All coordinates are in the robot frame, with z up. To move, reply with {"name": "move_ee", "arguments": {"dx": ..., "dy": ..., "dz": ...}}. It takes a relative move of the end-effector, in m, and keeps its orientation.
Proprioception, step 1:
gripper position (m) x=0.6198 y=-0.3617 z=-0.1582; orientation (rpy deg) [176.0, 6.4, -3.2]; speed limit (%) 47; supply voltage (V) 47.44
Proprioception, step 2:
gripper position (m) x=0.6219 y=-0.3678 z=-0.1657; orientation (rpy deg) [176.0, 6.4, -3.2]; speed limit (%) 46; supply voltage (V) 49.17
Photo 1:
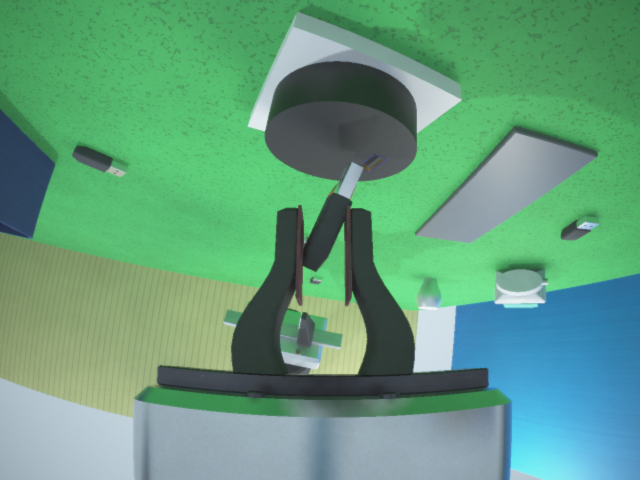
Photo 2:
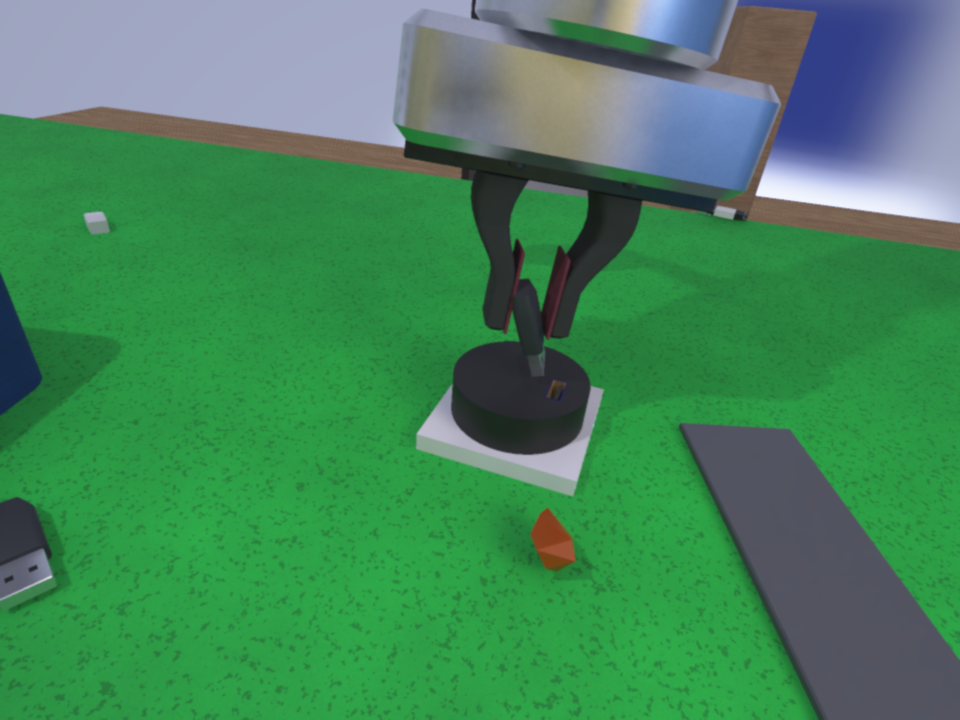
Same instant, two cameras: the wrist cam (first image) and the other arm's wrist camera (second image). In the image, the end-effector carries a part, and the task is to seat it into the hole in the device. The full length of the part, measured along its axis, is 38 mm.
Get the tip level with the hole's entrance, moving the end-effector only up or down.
{"name": "move_ee", "arguments": {"dx": 0.0000, "dy": 0.0000, "dz": -0.0063}}

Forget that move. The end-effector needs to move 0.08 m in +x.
{"name": "move_ee", "arguments": {"dx": 0.0800, "dy": 0.0000, "dz": 0.0000}}
